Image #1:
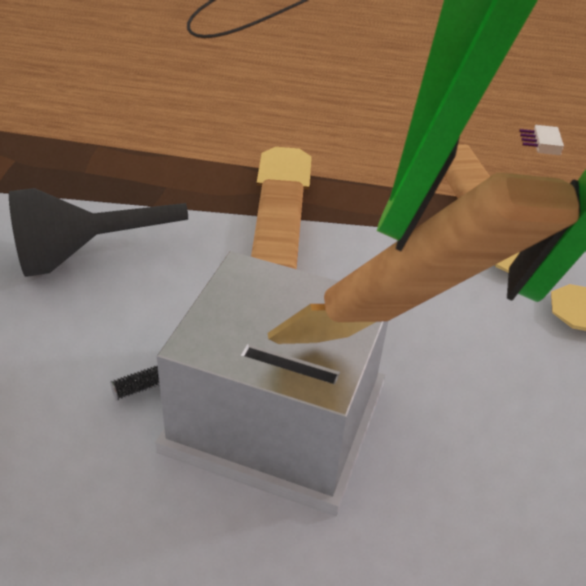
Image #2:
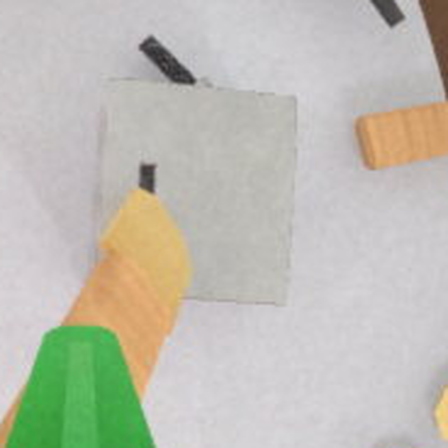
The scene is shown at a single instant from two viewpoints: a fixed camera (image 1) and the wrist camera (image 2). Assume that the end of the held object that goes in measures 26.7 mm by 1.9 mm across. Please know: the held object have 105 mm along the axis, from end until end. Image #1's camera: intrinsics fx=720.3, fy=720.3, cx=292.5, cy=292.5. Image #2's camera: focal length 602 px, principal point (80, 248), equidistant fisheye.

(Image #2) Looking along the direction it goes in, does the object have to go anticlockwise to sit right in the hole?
No
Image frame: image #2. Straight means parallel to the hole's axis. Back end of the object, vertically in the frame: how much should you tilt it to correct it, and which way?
28°, up
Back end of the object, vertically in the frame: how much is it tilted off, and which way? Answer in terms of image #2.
28°, down
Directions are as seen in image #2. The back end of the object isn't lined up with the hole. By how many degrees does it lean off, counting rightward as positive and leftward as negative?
-17°
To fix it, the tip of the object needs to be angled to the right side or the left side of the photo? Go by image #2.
It needs to be angled to the left side.
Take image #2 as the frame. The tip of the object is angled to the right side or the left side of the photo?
It is angled to the right side.
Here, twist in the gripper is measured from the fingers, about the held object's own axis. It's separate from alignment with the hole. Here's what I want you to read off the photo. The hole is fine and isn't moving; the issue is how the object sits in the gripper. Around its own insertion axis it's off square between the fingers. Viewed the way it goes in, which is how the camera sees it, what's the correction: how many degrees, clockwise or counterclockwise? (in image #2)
32 degrees clockwise
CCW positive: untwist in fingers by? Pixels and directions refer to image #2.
-32°
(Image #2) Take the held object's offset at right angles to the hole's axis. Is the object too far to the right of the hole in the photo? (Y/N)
Y
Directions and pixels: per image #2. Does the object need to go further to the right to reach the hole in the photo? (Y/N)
N
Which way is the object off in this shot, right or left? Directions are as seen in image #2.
It's off to the right.
